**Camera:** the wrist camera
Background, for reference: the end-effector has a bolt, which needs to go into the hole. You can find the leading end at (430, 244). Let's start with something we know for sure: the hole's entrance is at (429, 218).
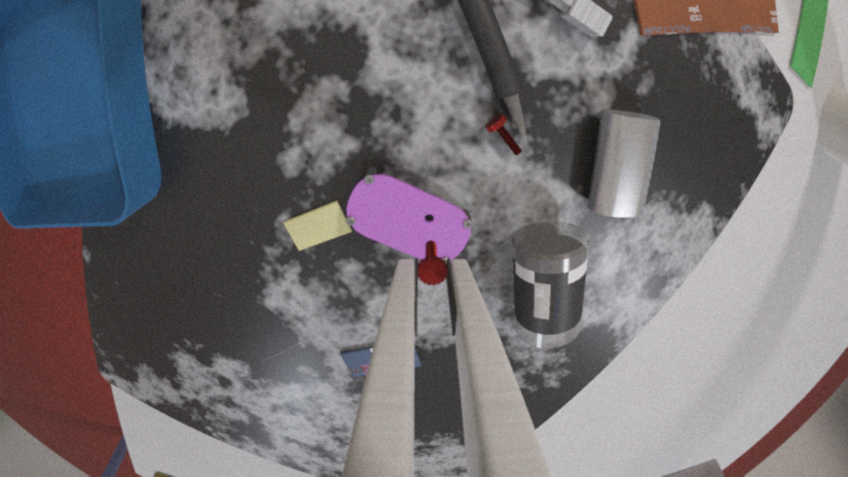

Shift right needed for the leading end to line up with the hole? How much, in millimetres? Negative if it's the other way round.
0.0

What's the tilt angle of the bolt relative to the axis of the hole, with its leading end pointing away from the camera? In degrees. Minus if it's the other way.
0

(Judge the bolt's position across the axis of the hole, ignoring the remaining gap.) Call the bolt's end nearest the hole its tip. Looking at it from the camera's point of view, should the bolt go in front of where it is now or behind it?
behind

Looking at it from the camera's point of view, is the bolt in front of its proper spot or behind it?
front

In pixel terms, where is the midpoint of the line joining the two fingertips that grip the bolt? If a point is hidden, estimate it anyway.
(432, 268)

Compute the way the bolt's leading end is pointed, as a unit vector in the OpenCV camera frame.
[0.00, -0.48, 0.88]

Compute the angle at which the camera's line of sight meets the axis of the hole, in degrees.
25

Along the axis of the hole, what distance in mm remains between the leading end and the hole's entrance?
40.3 mm

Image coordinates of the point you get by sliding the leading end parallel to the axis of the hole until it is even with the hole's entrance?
(428, 208)
